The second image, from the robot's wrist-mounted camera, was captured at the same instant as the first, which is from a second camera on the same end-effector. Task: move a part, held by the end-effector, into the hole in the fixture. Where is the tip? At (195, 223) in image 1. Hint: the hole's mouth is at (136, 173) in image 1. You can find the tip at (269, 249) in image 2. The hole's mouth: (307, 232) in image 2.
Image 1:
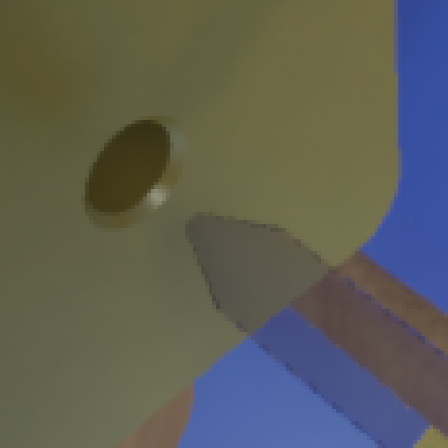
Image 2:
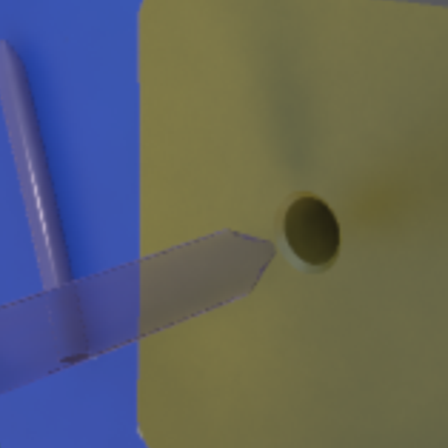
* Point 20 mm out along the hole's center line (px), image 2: (218, 267)
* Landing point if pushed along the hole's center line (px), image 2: (308, 233)
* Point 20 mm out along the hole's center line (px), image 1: (273, 285)
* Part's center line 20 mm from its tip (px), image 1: (344, 345)
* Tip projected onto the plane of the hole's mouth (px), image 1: (134, 173)
